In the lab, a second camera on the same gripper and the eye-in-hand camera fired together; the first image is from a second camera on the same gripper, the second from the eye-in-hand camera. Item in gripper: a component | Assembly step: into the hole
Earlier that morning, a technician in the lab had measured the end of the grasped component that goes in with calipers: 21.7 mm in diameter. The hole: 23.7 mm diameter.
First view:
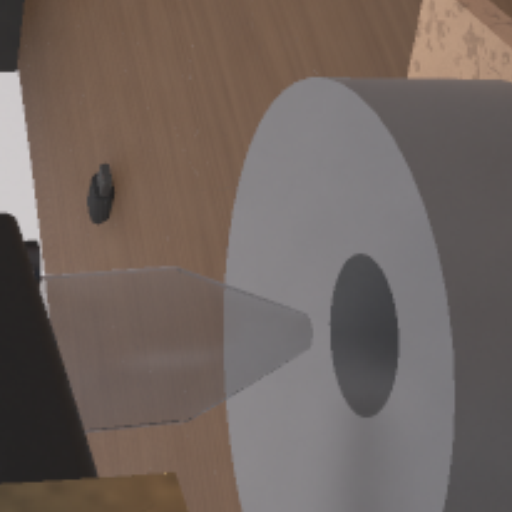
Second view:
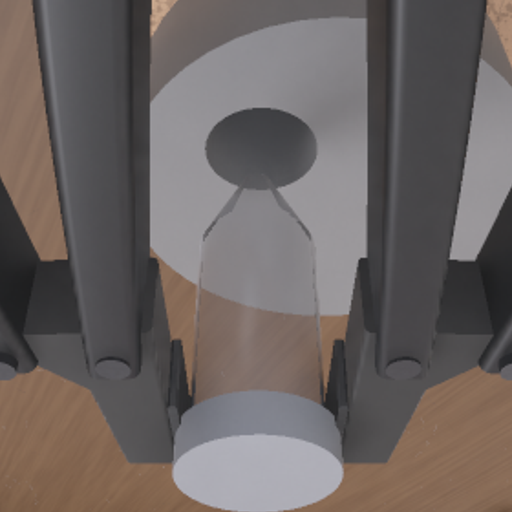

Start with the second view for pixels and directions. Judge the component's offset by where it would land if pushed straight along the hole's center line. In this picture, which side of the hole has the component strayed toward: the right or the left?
It has strayed toward the left.

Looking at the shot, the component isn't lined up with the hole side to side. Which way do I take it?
Right

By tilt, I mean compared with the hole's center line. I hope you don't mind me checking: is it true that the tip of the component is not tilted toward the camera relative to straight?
Yes

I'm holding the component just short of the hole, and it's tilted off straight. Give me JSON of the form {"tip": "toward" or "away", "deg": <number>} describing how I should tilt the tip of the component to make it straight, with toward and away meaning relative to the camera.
{"tip": "toward", "deg": 3.3}

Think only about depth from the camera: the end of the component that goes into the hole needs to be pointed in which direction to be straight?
Toward the camera
